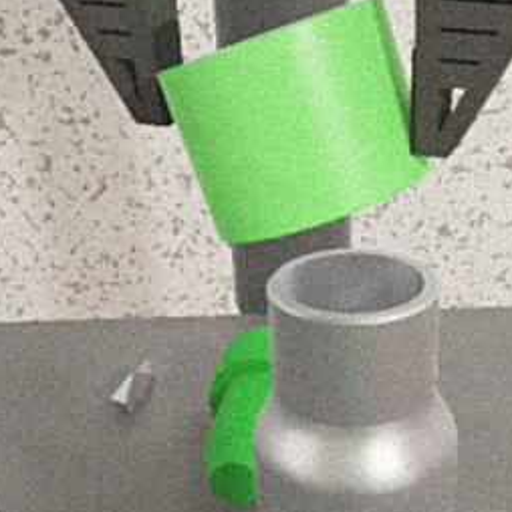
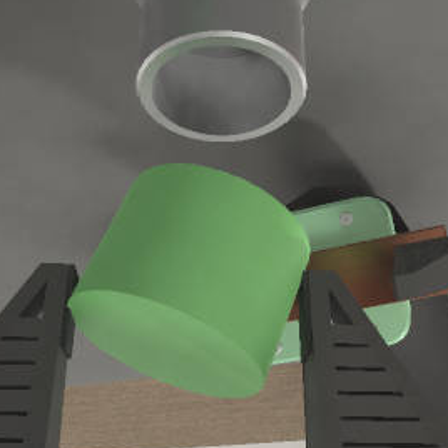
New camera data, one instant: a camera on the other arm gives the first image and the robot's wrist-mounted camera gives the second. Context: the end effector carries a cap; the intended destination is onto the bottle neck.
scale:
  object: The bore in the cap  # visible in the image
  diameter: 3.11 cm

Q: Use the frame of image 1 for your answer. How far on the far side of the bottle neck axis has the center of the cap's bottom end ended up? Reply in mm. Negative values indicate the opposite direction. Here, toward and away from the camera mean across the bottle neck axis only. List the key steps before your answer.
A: Image 1: leading end at [325, 201], bottle neck at [353, 281]
Image 2: leading end at [218, 226], bottle neck at [221, 94]
Let g be the gap along the axis, d the offset away from image 1's camera, and s the offset to the right in image 1
s ≈ -4.4 mm
In image 1 it looks 12.0 mm out along the axis: 0.91 g + 0.42 d + 0.01 s = 12.0
In image 2 it looks 23.1 mm out along the axis: 0.78 g - 0.6 d - 0.2 s = 23.1
Solving: g = 19.0 mm, d = -12.4 mm
Answer: -12.4
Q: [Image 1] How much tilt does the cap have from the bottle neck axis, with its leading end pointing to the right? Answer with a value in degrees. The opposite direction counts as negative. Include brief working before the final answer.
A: Leading end at [325, 201]
20 mm back along its center line: [280, 69]
If it were straight, that would be at [322, 66]
The difference has a component of 42.6 px to the left
At about 7.0 px/mm, that's 42.6 / 7.0 = 6.1 mm
Its tail end leans asin(6.1 / 20) = 18° that way, so its leading end points to the right
Answer: 18
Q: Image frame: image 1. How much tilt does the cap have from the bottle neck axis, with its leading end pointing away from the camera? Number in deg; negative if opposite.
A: -11
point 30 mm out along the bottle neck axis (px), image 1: [352, 104]
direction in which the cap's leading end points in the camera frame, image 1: [0.32, 0.87, 0.38]
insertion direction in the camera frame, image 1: [0.01, 0.83, 0.56]
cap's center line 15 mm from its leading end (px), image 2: [187, 296]
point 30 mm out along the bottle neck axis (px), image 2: [220, 249]
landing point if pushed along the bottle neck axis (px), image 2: [219, 138]
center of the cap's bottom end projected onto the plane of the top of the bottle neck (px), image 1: [327, 315]
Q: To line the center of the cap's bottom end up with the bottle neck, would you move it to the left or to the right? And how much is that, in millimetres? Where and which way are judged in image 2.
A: 0.2 mm right
